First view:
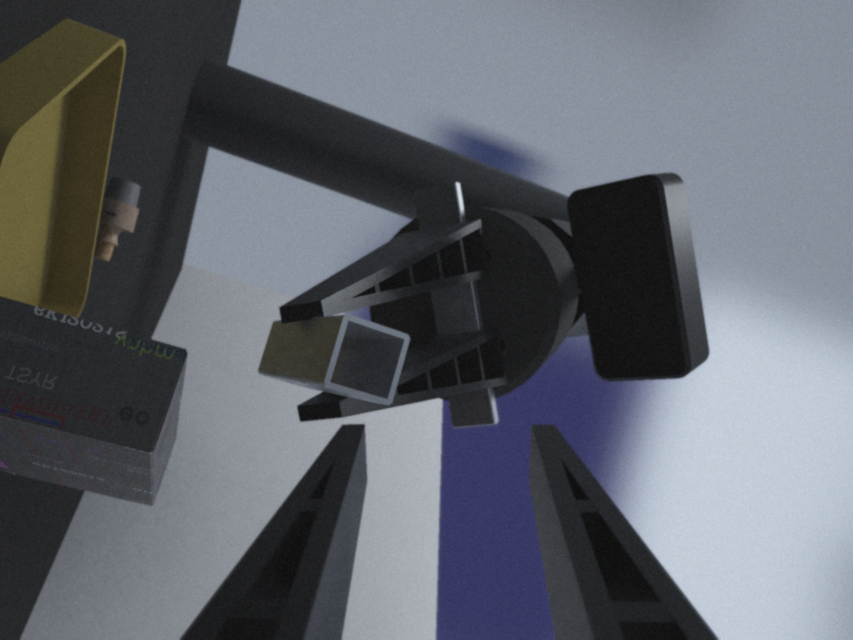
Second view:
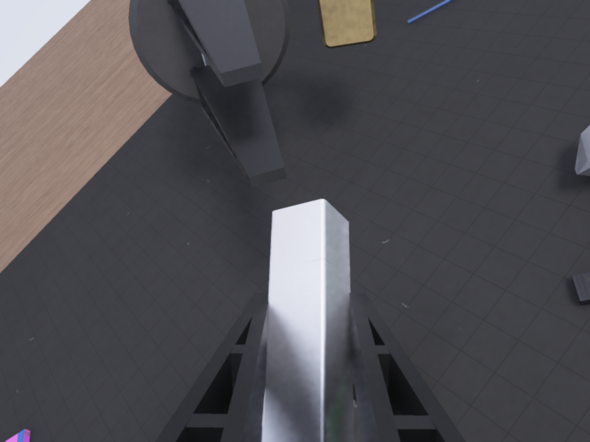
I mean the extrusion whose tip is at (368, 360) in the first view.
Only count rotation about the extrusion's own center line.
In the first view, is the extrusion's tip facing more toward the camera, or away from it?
Toward
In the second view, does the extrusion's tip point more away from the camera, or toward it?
Away
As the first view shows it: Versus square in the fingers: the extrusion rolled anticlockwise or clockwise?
Clockwise
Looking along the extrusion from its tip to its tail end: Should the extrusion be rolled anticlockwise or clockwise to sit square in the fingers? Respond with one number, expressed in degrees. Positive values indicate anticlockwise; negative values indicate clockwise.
28
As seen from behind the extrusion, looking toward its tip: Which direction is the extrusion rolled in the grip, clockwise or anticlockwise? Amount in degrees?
28 deg anticlockwise
